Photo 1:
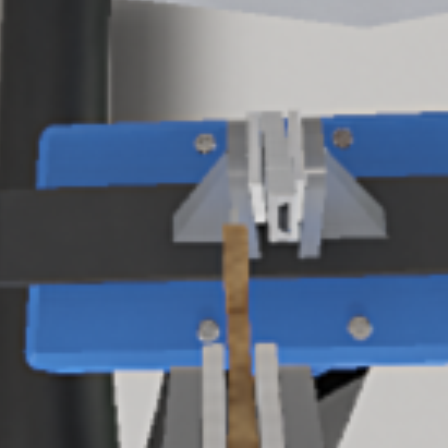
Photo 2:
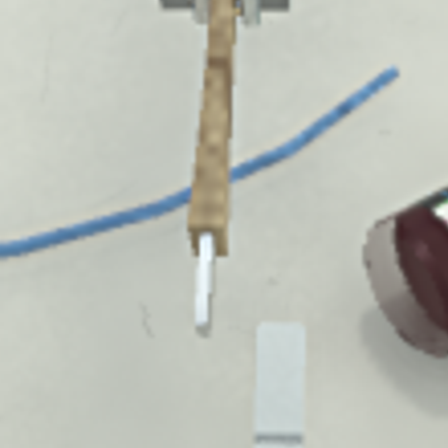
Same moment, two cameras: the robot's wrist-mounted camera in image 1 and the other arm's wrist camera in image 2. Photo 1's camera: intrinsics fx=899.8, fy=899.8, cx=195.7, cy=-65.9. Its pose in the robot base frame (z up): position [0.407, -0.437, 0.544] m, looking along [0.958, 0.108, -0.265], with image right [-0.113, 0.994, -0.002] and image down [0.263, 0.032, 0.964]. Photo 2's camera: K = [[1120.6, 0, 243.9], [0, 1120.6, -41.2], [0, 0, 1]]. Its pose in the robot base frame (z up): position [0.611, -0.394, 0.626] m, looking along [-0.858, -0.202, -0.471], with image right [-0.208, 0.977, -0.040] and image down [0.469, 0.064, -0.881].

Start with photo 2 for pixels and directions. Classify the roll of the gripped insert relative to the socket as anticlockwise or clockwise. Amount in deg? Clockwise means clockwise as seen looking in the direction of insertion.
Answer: Hard to tell from this view: probably between 18.0° clockwise and 10.0° anticlockwise. A closer look or another angle would help.
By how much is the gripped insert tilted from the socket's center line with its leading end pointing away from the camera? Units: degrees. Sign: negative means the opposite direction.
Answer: 4.8
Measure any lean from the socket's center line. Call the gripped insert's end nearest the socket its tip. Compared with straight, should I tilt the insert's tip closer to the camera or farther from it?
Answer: Closer to the camera.
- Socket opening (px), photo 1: [284, 218]
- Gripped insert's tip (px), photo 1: [234, 219]
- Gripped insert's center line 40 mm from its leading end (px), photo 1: [241, 420]
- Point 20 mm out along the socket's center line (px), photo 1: [294, 287]
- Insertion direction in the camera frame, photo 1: [0.04, -0.11, 0.99]
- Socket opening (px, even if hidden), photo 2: [281, 338]
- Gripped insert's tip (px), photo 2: [202, 331]
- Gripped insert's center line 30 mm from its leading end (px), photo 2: [221, 44]
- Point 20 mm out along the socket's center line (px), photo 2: [285, 143]
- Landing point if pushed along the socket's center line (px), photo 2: [201, 336]
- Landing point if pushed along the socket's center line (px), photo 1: [234, 218]
